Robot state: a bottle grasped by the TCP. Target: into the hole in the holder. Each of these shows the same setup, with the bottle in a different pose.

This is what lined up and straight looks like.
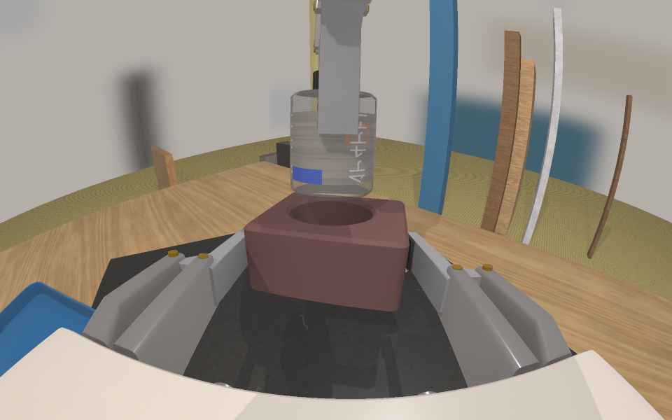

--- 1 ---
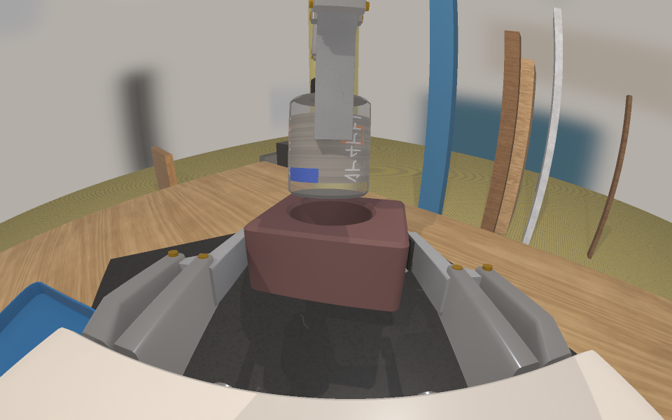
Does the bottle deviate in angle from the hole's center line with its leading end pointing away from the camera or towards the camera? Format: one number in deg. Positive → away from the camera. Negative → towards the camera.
-6.4

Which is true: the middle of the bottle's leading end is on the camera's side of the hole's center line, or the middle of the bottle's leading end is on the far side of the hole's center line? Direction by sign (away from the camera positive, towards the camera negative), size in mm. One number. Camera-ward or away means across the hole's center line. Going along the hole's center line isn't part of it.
+2.6

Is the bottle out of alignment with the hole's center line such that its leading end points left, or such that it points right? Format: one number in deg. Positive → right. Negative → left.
-0.1

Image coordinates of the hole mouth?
(331, 209)

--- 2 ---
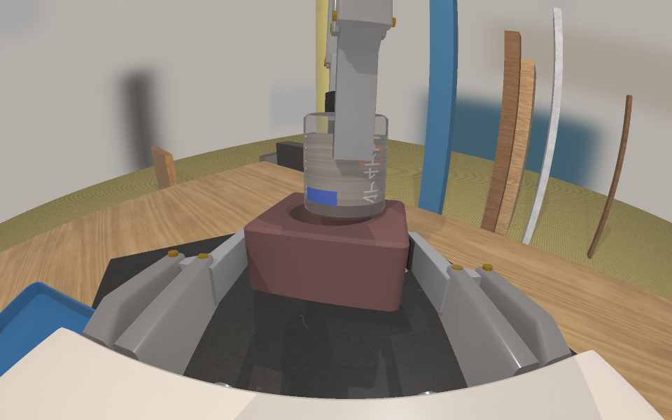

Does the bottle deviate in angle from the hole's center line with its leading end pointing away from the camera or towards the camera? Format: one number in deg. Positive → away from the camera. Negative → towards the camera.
-0.8

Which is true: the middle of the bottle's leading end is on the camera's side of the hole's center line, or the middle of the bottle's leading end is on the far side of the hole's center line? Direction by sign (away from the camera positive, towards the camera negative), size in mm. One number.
+1.2

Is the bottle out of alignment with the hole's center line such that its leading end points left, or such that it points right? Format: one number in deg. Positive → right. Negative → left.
+0.8

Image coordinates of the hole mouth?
(331, 209)

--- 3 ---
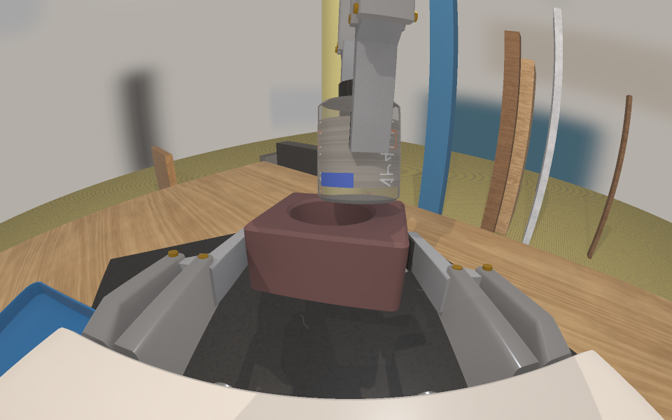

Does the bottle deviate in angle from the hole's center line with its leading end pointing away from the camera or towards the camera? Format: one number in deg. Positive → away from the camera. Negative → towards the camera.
-8.0

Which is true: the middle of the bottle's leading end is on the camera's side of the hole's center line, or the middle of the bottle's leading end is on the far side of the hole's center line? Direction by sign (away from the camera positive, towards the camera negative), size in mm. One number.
-0.8

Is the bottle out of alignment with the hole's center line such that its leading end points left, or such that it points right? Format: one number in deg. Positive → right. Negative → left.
+1.6

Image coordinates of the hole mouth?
(331, 209)

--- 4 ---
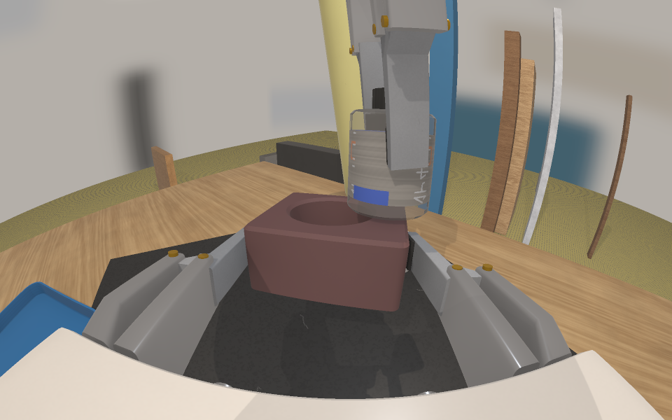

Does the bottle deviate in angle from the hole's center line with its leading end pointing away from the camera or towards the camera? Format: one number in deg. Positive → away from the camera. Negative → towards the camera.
+0.1

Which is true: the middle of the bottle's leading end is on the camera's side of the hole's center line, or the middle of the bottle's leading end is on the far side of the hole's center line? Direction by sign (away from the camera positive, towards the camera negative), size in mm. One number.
-0.4

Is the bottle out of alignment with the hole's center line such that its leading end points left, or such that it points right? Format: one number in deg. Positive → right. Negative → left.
+0.2

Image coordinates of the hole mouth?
(331, 209)
